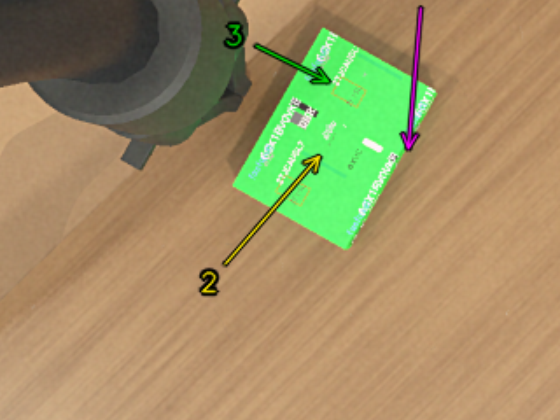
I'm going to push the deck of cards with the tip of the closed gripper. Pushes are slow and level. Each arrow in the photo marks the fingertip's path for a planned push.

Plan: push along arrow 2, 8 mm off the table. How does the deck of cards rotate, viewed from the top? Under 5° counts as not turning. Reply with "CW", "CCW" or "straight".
straight
